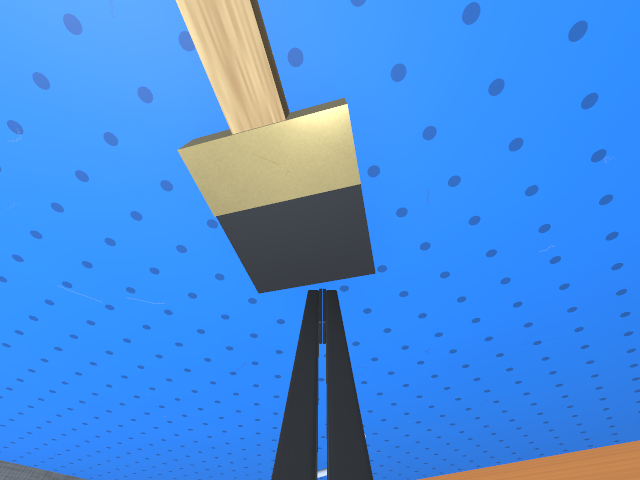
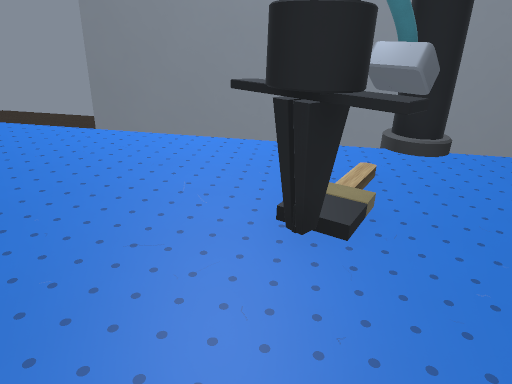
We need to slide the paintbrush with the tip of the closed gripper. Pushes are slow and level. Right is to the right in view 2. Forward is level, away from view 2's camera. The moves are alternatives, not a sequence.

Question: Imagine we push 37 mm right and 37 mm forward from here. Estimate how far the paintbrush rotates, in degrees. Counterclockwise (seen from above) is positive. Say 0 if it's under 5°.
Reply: 7

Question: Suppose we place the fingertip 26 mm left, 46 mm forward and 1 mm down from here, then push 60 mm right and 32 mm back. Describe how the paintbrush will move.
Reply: It slides, and turns counterclockwise by about 35° (seen from above).

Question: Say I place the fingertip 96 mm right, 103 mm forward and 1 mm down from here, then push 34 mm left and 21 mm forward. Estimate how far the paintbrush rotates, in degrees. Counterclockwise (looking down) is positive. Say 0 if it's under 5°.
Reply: 20
